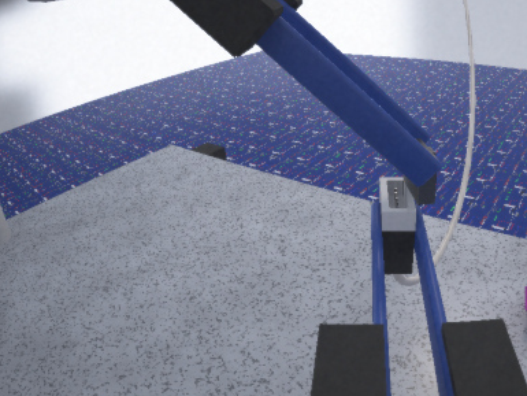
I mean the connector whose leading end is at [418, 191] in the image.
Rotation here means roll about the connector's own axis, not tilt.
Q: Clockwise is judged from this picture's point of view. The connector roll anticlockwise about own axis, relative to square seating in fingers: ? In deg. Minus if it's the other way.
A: 10
